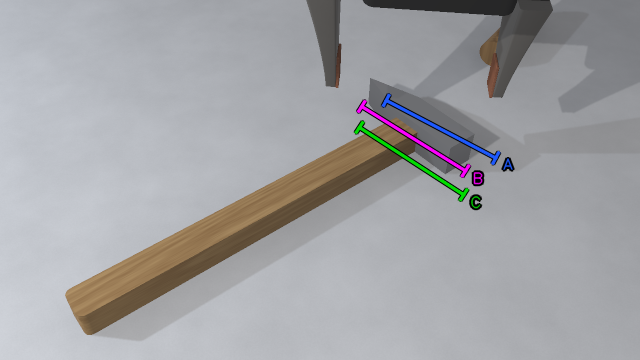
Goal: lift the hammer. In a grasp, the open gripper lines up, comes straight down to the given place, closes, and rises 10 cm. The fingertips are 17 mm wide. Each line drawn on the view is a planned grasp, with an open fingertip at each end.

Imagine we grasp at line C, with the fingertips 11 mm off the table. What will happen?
It's held firmly, and lifts cleanly.
